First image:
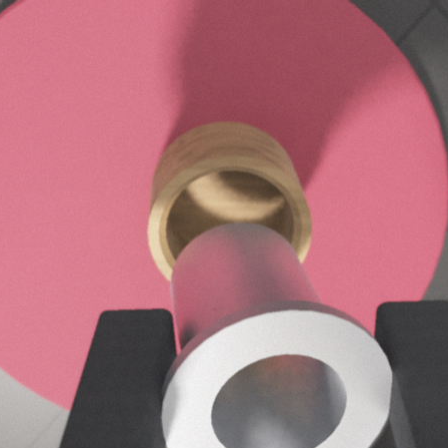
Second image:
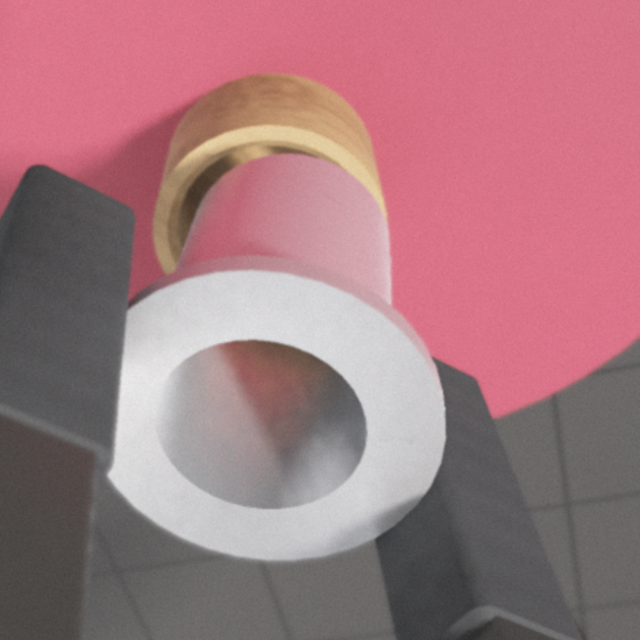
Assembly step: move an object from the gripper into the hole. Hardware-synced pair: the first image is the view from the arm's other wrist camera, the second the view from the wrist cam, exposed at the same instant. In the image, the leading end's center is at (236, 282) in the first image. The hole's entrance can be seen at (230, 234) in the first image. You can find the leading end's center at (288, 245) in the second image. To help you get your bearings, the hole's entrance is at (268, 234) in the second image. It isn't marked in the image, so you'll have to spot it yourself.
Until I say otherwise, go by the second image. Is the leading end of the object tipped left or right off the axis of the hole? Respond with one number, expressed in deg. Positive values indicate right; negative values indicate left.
5
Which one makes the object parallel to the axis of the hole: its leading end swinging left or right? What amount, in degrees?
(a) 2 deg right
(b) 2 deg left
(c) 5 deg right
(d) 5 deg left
d
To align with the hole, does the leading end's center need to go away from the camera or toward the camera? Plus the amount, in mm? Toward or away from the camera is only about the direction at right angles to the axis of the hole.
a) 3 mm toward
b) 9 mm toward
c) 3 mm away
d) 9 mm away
c
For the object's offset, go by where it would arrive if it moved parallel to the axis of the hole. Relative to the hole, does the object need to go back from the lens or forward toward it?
Back from the lens, 3 mm.
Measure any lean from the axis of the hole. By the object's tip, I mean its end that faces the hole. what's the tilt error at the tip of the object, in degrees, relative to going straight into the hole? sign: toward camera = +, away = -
-2°
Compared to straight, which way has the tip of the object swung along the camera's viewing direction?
Away from the camera
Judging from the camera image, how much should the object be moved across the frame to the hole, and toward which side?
2 mm toward the left
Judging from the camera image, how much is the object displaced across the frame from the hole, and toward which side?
2 mm toward the right
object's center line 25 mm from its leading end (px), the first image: (275, 399)
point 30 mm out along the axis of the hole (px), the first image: (250, 362)
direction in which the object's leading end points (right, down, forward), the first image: [-0.14, -0.51, 0.85]
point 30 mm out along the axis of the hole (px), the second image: (265, 432)
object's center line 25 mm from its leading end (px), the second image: (261, 412)
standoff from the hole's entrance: 8 mm
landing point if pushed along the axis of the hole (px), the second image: (288, 207)
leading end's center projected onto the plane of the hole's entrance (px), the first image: (232, 256)
